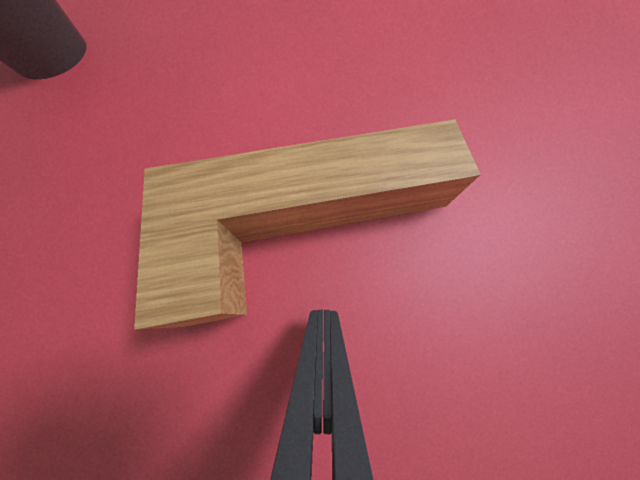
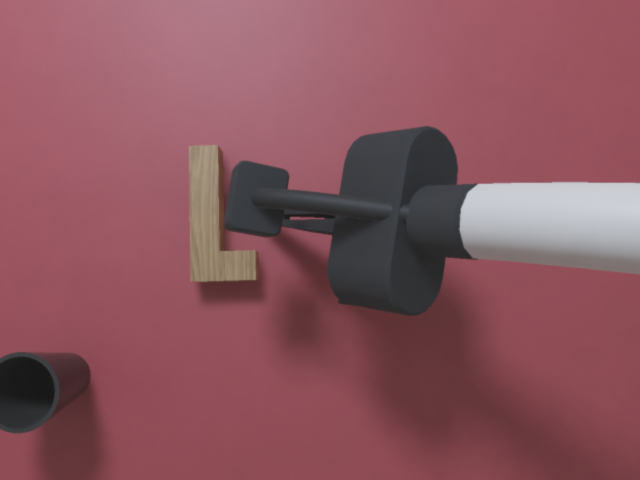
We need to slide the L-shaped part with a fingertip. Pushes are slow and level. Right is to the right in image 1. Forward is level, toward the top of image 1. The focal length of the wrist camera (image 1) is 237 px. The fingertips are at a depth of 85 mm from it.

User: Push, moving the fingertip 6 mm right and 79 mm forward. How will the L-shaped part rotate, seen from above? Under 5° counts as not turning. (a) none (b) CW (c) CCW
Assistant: c

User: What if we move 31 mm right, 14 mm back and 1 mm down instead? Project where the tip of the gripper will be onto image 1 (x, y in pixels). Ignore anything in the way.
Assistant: [413, 360]
